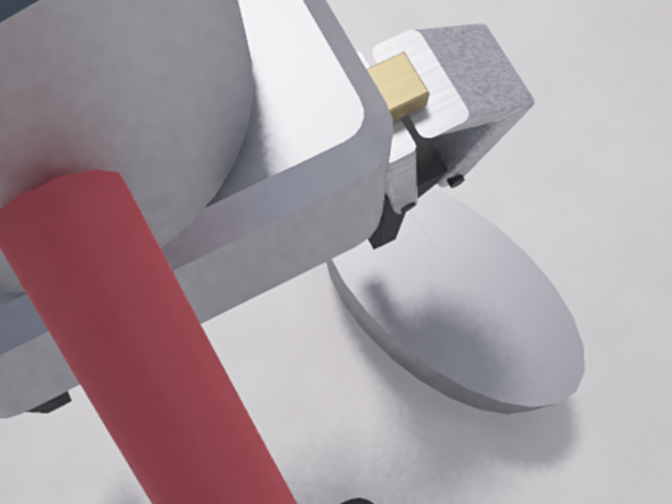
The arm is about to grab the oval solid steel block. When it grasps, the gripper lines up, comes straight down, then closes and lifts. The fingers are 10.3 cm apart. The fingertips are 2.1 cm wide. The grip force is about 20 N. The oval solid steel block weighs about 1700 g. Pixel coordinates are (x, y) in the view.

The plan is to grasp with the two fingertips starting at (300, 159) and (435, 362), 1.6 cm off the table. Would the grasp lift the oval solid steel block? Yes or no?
No
